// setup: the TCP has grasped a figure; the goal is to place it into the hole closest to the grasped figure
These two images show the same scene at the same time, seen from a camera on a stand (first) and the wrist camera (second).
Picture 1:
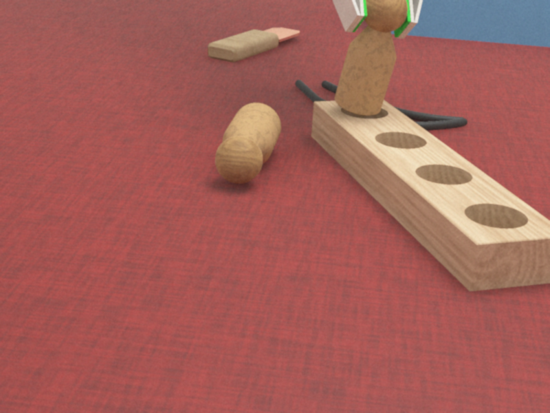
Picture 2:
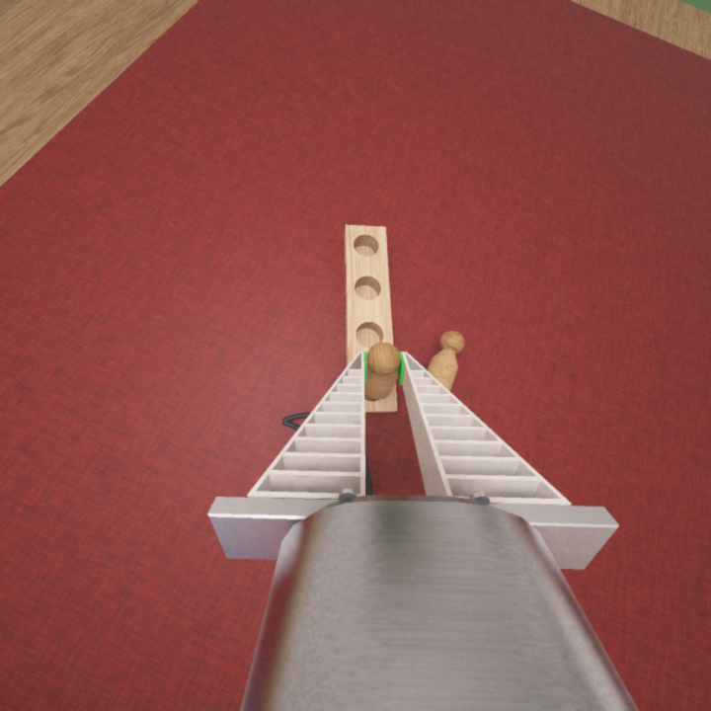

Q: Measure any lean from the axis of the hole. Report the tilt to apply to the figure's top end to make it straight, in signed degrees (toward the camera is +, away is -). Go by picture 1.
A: -7.6°

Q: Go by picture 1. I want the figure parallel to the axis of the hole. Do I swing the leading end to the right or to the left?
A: Right

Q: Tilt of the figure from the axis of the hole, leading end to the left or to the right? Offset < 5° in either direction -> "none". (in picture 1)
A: Left

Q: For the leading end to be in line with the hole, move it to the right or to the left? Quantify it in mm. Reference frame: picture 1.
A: Right, 3.9 mm

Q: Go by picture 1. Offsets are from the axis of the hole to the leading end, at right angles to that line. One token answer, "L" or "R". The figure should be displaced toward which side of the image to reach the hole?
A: R

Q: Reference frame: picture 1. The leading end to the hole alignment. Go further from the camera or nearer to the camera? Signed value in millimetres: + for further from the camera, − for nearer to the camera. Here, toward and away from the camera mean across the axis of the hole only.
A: 2.2

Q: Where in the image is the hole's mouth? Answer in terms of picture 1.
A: [364, 111]

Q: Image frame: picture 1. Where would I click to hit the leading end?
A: [357, 104]

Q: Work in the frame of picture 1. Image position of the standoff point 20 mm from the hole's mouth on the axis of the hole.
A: [368, 73]

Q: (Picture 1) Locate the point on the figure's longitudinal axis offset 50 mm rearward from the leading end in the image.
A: [384, 11]

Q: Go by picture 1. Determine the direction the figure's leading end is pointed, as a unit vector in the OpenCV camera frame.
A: [-0.21, 0.83, 0.51]

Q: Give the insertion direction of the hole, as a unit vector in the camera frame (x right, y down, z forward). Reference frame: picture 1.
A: [-0.06, 0.92, 0.39]

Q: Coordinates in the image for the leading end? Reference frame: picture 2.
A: [378, 385]

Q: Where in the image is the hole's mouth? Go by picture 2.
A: [371, 386]

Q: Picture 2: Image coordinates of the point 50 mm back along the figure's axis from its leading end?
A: [383, 359]

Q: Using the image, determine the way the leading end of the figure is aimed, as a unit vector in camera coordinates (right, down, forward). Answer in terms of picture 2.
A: [0.01, 0.43, 0.90]

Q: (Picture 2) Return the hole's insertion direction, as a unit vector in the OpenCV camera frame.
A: [-0.10, 0.25, 0.96]

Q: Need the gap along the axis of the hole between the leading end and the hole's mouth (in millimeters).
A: 3.9 mm

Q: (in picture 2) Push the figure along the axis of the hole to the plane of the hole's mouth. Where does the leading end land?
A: [377, 385]

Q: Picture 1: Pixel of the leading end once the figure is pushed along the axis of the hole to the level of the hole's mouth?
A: [356, 112]

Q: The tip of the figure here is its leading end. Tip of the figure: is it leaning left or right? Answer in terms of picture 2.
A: Right.

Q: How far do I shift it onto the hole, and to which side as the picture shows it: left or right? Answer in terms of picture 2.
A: 4.5 mm to the left
